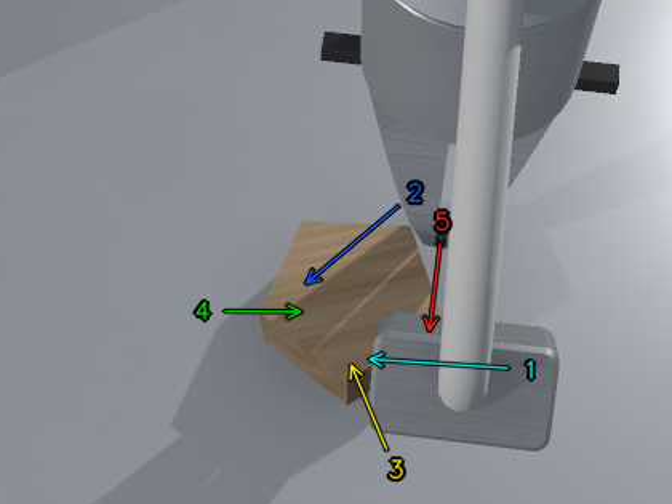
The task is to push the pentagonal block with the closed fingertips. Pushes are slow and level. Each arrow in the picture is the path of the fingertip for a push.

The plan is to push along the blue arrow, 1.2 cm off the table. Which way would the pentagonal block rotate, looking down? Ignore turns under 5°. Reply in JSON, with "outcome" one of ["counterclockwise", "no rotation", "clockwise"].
{"outcome": "counterclockwise"}

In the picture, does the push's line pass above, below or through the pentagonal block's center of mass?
Above it

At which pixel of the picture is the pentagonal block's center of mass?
(352, 305)

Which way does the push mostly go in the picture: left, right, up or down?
left
